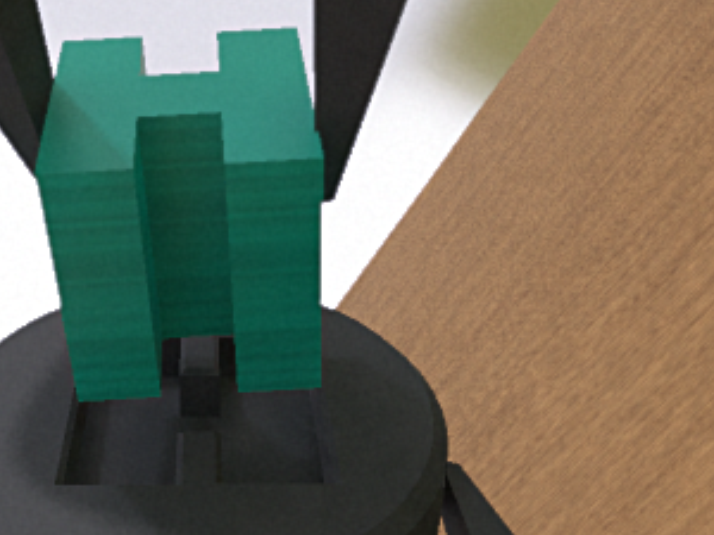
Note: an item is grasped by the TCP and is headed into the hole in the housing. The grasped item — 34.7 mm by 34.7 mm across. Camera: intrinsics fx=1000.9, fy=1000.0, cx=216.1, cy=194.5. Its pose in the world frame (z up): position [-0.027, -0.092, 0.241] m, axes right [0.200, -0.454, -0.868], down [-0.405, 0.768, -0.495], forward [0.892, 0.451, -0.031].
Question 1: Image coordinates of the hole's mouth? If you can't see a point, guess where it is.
[199, 398]

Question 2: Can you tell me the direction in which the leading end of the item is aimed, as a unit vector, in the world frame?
[0.21, 0.86, -0.46]

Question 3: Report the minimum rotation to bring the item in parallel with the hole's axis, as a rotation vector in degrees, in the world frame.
[1, 6, 11]

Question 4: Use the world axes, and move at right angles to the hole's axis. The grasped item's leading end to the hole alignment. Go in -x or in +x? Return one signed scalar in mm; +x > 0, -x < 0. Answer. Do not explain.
-2.4

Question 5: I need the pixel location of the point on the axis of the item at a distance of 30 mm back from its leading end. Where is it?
[184, 152]

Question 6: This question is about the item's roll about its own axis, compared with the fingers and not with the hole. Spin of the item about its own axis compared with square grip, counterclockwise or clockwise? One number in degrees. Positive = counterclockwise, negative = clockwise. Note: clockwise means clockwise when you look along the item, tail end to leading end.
10

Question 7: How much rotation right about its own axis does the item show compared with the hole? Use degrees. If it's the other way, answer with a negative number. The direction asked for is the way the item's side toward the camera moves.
1

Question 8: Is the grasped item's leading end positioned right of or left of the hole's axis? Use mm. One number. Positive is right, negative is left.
-0.1

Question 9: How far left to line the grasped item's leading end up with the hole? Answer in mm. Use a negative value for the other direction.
-0.1

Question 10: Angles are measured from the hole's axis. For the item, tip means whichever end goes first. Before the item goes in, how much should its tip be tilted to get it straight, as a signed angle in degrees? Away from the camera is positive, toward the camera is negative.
-11°

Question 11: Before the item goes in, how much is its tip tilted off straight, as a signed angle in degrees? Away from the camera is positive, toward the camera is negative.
+11°

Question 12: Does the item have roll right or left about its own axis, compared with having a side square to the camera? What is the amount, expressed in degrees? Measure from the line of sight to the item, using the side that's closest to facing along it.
left, 3 deg

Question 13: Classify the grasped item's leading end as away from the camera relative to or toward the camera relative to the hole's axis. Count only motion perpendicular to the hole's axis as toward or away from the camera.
away

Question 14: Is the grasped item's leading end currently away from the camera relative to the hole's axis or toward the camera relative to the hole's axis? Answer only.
away

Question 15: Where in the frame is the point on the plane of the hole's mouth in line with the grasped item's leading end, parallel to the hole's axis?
[198, 389]

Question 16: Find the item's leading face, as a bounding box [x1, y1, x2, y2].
[79, 237, 317, 401]
